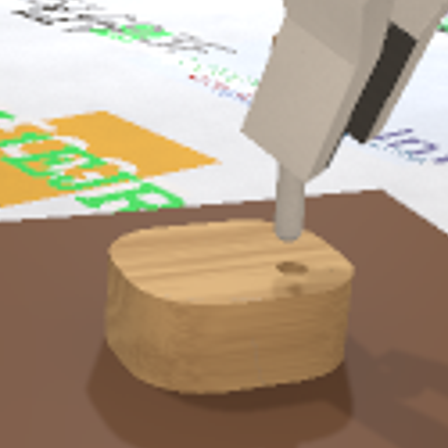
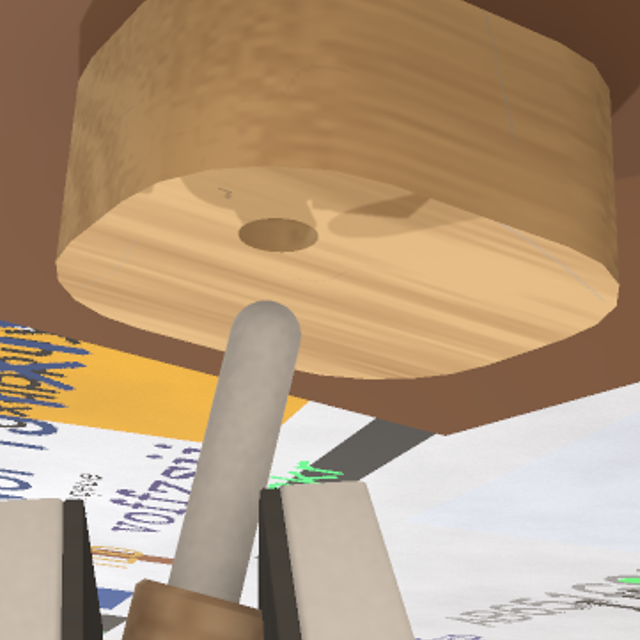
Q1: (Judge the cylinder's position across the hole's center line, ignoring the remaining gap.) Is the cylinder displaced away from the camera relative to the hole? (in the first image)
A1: Yes
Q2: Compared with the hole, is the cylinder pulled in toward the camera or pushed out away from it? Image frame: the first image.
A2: Pushed out
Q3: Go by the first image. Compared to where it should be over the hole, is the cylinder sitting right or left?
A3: left
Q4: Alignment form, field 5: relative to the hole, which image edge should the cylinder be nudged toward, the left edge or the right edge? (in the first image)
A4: Right edge
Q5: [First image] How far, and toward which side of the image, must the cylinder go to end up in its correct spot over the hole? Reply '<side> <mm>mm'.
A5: right 1.1mm
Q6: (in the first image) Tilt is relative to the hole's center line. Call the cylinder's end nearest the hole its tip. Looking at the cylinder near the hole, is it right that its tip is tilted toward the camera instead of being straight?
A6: Yes
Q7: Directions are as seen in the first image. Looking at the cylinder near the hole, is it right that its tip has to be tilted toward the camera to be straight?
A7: No
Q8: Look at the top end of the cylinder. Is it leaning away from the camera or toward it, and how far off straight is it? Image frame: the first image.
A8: Away from the camera, 12 degrees
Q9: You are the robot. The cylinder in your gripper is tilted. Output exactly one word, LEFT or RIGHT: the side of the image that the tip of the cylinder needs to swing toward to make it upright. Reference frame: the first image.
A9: LEFT
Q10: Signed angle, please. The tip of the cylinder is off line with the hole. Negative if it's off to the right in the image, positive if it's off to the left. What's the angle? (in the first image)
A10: -2°
